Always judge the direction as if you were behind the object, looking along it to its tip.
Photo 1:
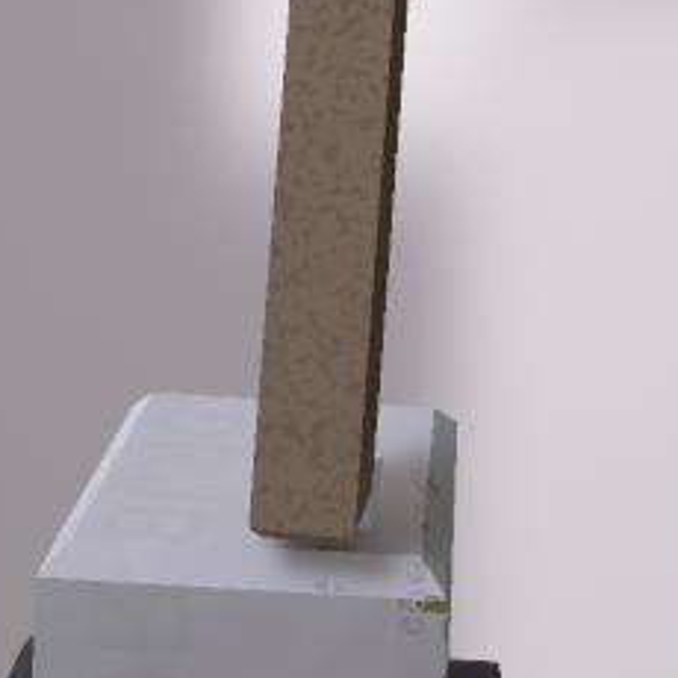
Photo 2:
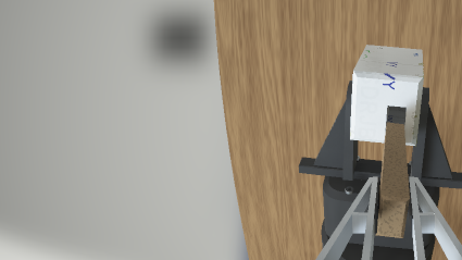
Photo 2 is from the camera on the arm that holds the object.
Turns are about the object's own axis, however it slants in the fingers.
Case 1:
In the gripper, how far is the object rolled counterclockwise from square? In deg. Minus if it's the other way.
-7.2
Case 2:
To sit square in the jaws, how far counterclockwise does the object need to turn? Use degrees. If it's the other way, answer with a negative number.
7.2
